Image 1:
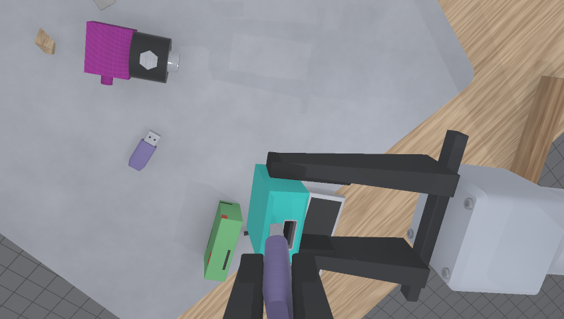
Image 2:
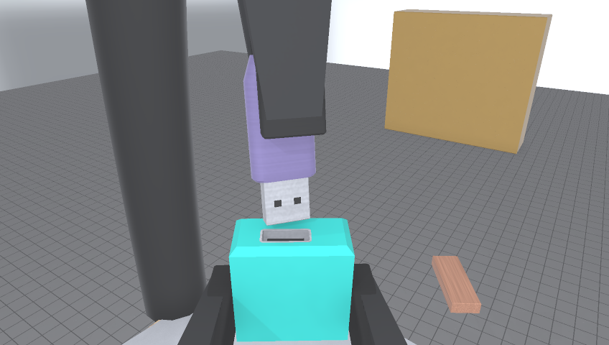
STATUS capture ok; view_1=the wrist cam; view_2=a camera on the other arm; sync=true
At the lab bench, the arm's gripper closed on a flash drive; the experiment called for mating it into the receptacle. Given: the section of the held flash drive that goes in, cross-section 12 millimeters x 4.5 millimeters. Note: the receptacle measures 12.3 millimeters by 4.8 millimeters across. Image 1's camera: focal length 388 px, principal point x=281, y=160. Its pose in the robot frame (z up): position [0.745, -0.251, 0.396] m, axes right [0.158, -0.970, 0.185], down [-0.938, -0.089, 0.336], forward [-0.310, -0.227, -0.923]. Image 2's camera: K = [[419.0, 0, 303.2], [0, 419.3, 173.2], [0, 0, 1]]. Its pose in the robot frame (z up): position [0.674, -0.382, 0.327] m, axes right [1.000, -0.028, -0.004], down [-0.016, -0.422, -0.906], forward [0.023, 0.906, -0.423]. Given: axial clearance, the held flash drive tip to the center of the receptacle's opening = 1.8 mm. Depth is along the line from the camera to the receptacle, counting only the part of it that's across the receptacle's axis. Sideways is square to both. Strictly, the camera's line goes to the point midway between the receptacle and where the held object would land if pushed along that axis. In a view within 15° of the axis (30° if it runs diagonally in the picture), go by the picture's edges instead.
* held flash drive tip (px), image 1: x=278, y=236
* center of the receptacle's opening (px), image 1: x=288, y=235
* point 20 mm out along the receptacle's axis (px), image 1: x=303, y=264
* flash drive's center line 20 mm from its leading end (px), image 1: x=278, y=268
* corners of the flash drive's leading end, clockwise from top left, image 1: x=270, y=223, x=281, y=222, x=285, y=249, x=274, y=250
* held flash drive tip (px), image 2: x=286, y=219
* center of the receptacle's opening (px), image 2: x=285, y=235
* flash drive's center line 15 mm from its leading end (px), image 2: x=283, y=165
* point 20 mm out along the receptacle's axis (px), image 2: x=284, y=167
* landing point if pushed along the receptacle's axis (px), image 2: x=286, y=225
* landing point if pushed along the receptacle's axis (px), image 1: x=276, y=234
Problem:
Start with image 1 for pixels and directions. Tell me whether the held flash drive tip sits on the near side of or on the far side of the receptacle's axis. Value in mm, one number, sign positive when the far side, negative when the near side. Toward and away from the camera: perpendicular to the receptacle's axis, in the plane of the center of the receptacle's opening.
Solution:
-2.6
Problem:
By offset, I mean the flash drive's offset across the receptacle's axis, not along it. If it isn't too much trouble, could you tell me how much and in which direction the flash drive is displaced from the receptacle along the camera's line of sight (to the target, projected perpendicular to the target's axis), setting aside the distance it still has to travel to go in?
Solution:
2.6 mm toward the camera
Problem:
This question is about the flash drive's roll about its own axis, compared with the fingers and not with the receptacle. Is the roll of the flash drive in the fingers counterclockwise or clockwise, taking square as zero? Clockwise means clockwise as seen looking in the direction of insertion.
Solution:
counterclockwise
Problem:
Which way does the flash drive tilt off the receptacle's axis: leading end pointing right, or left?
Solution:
right
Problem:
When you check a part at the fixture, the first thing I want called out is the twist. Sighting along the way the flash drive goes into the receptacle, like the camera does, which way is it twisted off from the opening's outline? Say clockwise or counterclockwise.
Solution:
counterclockwise
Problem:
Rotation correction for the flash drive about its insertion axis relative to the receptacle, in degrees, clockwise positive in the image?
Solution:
+17
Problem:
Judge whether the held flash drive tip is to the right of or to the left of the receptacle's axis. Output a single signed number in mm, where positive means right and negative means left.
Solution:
-3.8
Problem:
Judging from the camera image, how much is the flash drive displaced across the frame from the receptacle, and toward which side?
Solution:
3.8 mm toward the left
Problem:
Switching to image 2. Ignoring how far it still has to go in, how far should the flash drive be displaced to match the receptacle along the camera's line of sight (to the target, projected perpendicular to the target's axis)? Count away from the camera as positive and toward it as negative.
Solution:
-4.6 mm
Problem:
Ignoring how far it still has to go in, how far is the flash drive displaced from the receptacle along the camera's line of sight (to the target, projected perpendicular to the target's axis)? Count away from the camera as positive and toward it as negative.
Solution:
+4.6 mm
